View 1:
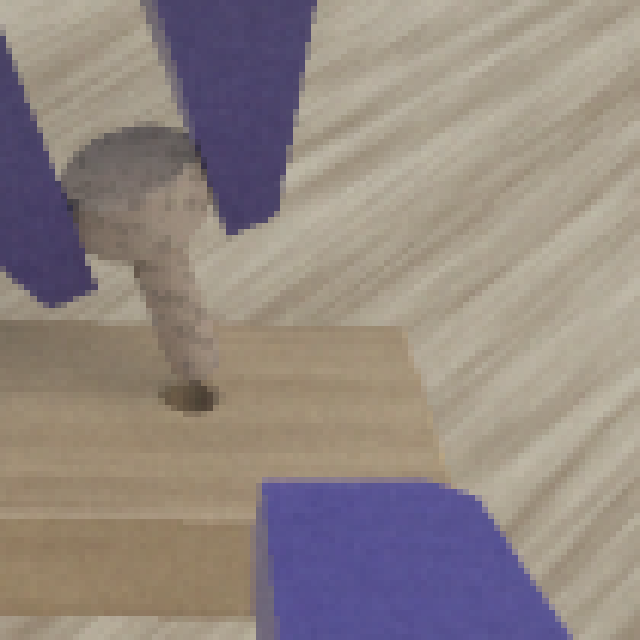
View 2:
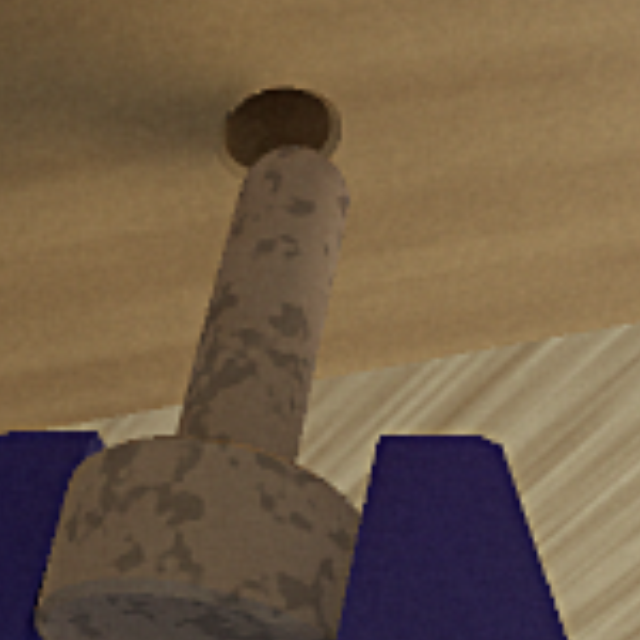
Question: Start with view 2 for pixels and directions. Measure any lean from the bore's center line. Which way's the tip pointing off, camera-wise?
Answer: Toward the camera.
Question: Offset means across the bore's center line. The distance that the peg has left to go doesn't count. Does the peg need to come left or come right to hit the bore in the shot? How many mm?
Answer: Left, 1.2 mm
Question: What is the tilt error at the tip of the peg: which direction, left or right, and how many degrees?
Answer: Right, 21°
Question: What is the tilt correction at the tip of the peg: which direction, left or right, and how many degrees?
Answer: Left, 21°
